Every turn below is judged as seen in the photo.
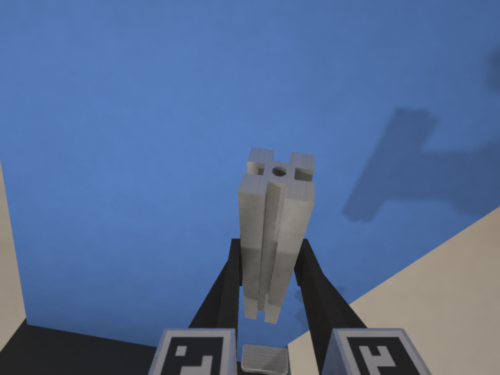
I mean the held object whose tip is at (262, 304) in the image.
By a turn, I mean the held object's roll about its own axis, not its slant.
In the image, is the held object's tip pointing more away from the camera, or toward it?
away
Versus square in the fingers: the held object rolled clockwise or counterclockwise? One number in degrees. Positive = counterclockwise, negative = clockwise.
-11
